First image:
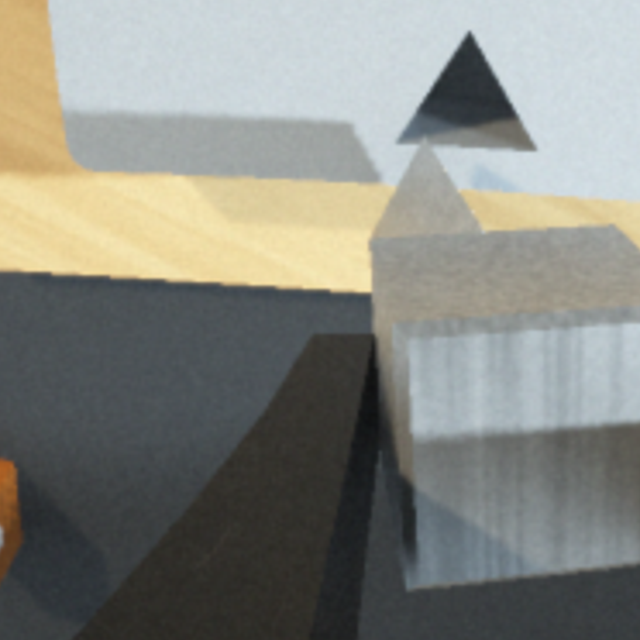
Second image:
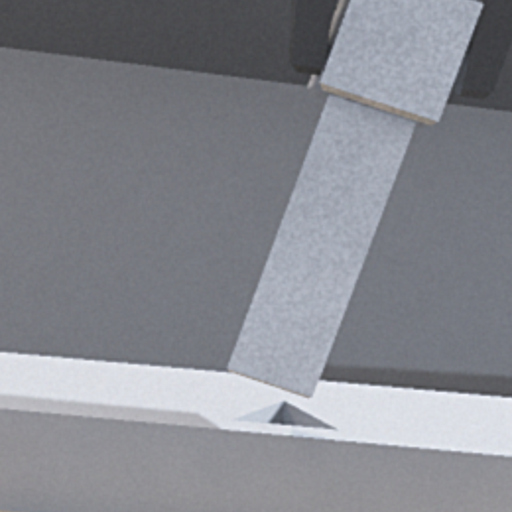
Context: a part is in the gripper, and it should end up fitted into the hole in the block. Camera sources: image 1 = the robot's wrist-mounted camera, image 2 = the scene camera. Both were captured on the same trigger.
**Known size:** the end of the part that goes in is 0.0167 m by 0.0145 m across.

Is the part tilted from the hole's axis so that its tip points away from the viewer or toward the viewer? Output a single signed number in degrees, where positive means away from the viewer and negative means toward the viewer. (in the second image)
-14
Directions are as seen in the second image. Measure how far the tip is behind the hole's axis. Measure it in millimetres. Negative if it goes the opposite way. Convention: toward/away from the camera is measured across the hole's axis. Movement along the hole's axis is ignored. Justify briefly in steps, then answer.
The second image: tip at [266, 383], hole at [284, 416]
The first image: tip at [425, 204], hole at [467, 109]
Let g be the gap along the axis, d the offset away from the second image's camera, and s the offset to the right in the second image
s ≈ -4.2 mm
In the second image it looks 5.8 mm out along the axis: 0.96 g + 0.27 d = 5.8
In the first image it looks 14.1 mm out along the axis: 0.39 g - 0.91 d - 0.16 s = 14.1
Solving: g = 9.1 mm, d = -10.9 mm
Answer: -10.9
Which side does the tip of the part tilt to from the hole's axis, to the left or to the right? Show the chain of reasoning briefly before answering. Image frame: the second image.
Tip at [266, 383]
50 mm back along its center line: [361, 131]
If it were straight, that would be at [298, 122]
The difference has a component of 64.2 px to the right
At about 5.54 px/mm, that's 64.2 / 5.54 = 11.6 mm
Its back end leans asin(11.6 / 50) = 13° that way, so its tip points to the left
Answer: Left
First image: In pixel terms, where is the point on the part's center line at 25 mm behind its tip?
[450, 255]
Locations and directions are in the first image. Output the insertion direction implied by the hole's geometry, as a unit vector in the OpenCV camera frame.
[0.08, -0.56, 0.82]
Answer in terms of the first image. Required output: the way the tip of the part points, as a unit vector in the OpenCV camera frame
[-0.17, -0.36, 0.92]
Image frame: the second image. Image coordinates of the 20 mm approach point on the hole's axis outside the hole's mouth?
[297, 317]
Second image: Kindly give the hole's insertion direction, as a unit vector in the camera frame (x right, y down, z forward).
[-0.03, 0.94, 0.34]
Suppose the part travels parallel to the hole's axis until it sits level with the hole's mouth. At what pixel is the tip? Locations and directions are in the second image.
[260, 429]
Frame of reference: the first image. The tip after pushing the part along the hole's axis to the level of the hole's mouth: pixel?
[434, 175]
